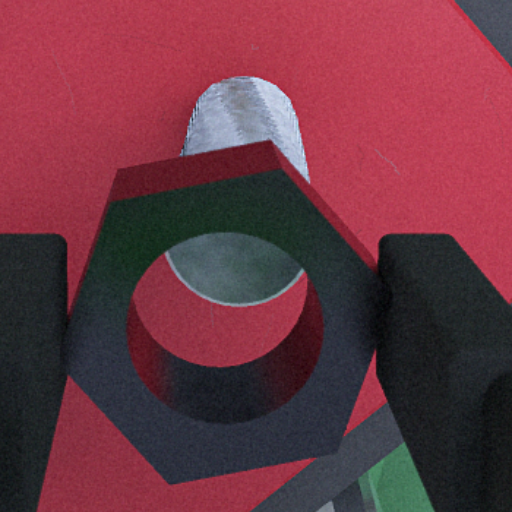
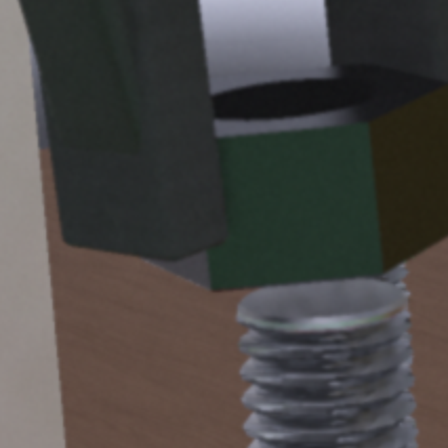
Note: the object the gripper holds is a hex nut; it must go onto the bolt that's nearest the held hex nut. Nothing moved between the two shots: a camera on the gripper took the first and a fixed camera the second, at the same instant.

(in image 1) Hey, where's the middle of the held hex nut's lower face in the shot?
[219, 281]
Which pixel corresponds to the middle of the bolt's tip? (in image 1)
[237, 232]
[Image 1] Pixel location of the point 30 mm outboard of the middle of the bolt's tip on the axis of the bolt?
[231, 334]
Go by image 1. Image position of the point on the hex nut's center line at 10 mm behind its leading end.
[223, 315]
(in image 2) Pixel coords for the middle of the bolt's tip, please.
[322, 297]
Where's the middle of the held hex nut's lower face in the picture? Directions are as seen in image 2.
[301, 245]
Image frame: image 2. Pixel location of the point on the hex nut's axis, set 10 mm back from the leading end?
[289, 138]
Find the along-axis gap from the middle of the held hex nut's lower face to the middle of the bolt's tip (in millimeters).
4 mm
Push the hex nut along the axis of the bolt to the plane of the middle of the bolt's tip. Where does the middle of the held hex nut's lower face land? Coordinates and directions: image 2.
[304, 288]
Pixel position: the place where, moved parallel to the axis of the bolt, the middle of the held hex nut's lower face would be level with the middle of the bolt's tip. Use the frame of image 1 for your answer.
[220, 270]
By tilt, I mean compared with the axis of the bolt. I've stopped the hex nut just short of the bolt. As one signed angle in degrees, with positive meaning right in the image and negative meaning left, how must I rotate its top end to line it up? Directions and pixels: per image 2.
2.6°
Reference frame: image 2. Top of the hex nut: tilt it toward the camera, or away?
Away
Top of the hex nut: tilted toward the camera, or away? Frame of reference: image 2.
Toward
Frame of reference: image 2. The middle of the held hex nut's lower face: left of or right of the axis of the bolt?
Left
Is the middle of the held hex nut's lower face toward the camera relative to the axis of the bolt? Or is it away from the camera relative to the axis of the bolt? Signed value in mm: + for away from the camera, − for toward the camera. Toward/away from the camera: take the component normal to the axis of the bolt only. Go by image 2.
4
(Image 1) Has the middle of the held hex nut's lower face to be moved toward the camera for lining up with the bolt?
Yes
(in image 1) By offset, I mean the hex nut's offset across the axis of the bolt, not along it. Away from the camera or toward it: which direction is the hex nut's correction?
Toward the camera.
